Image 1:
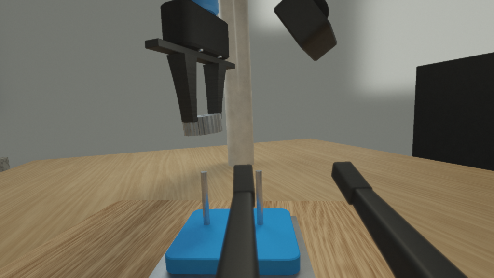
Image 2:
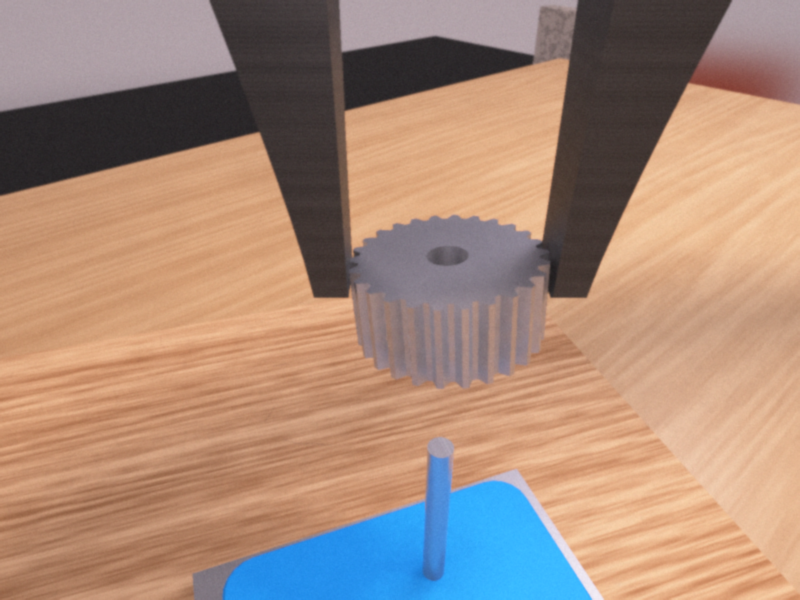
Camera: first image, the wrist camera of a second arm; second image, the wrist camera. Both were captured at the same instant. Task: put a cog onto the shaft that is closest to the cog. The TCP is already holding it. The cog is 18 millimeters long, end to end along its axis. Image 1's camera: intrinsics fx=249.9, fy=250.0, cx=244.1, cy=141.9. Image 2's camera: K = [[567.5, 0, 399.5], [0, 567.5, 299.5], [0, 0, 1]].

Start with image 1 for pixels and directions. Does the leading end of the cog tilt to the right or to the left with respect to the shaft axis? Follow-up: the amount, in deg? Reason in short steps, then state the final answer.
Leading end at x=203, y=132
10 mm back along its center line: x=202, y=123
If it were straight, that would be at x=203, y=123
The difference has a component of 0.7 px to the left
At about 0.98 px/mm, that's 0.7 / 0.98 = 0.7 mm
Its tail end leans asin(0.7 / 10) = 4° that way, so its leading end points to the right
Answer: right, 4°
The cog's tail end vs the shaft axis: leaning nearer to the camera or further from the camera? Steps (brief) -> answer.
If it were straight, the cog would be seen about 85° from end-on
It's seen about 83° from end-on
Its tail end leans 85 - 83 = 2° nearer to the camera, so its leading end points further from the camera
Answer: nearer
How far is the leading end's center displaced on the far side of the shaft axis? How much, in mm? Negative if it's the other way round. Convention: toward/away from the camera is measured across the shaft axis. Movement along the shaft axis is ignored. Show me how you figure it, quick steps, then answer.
Image 1: leading end at x=203, y=132, shaft at x=203, y=171
Image 2: leading end at x=449, y=327, shaft at x=440, y=447
Let g be the gap along the axis, d the offset away from image 1's camera, and s the offset to the right in image 1
s ≈ 2.5 mm
In image 1 it looks 40.1 mm out along the axis: 0.97 g + 0.24 d = 40.1
In image 2 it looks 0.3 mm across the axis (right is positive): 0.76 d + 0.65 s = 0.3
Solving: g = 41.8 mm, d = -1.7 mm
Answer: -1.7
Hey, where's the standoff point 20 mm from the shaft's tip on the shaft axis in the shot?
x=202, y=153
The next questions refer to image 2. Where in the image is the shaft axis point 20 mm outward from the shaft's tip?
x=444, y=391
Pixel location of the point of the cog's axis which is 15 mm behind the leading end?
x=447, y=266
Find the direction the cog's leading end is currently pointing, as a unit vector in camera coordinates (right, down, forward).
[0.07, 0.85, 0.53]
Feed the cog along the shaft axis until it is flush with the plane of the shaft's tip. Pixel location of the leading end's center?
x=441, y=456
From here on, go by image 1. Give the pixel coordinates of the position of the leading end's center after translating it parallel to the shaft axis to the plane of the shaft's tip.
x=206, y=172
